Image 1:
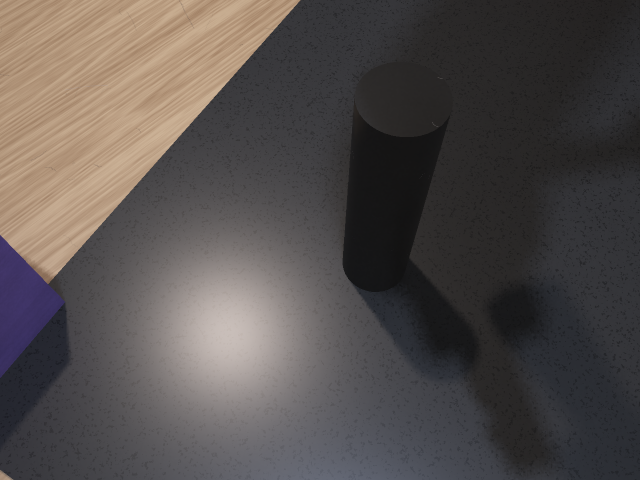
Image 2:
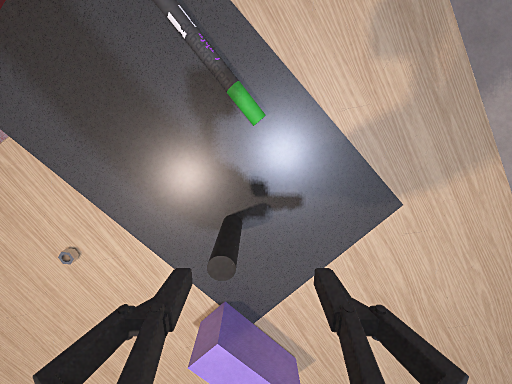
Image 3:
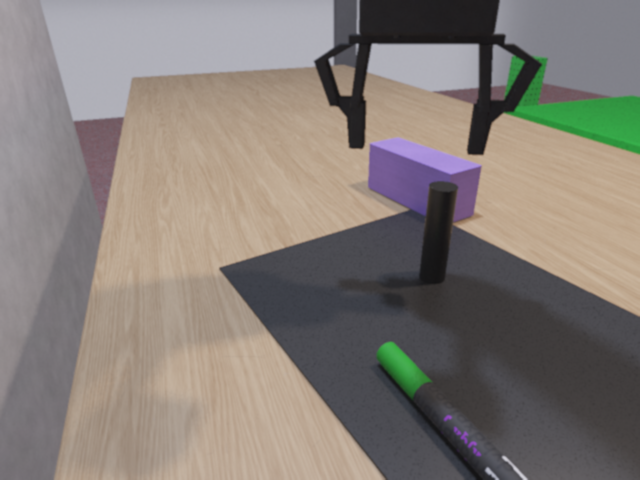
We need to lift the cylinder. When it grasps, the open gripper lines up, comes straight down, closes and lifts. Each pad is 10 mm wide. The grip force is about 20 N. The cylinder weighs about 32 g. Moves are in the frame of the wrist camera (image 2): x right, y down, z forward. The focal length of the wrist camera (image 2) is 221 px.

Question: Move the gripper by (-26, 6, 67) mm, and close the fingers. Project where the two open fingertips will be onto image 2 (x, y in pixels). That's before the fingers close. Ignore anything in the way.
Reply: (185, 255) and (266, 255)

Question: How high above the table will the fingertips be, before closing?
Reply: 58 mm

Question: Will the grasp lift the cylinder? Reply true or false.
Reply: true

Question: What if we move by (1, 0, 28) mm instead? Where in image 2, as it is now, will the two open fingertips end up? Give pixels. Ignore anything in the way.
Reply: (204, 262) and (305, 262)

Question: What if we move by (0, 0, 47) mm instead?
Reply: (208, 254) and (299, 254)
